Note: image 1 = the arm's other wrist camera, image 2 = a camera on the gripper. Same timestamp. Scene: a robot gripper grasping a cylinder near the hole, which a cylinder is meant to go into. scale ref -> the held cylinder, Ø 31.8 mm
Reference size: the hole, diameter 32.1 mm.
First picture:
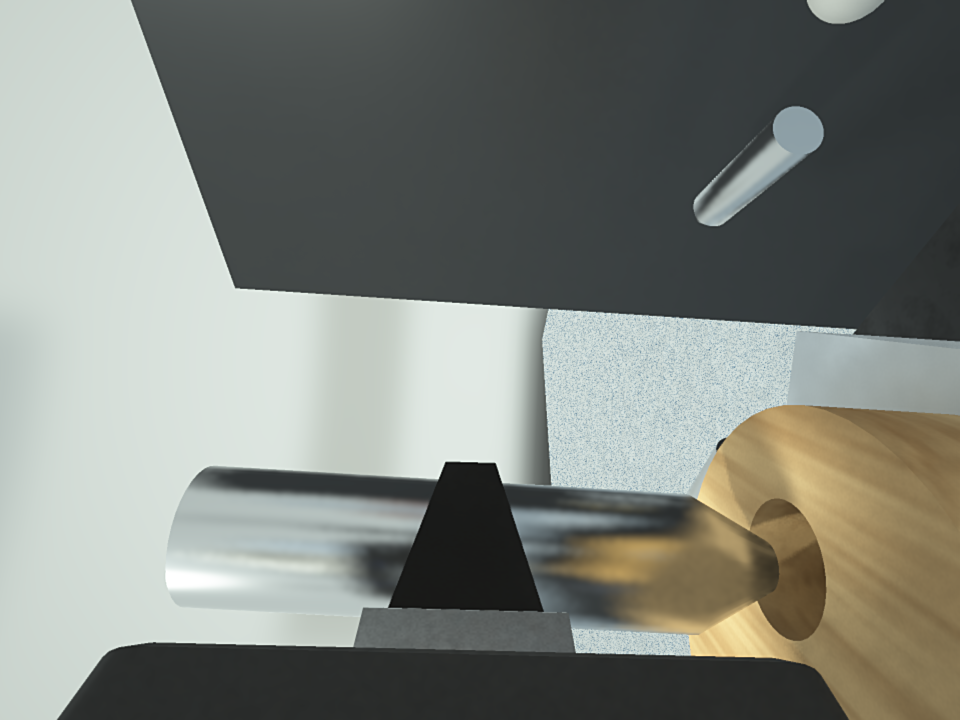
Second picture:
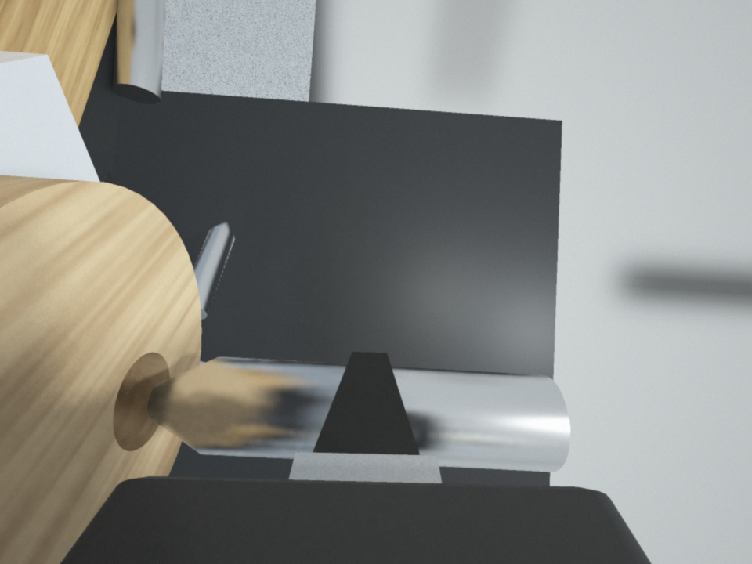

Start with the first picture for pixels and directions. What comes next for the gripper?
It's lined up and straight, so guide it straight in.
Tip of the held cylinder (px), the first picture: (764, 565)
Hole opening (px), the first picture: (782, 566)
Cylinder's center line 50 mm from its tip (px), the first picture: (559, 554)
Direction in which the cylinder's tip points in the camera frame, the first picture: [1.00, 0.06, 0.02]
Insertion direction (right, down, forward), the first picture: [1.00, 0.06, 0.02]
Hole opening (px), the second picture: (145, 399)
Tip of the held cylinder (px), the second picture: (157, 400)
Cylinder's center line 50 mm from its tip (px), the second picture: (304, 408)
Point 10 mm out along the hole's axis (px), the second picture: (174, 401)
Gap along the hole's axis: 4.3 mm
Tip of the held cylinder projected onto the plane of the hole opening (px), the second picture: (144, 399)
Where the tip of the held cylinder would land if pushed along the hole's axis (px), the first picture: (782, 566)
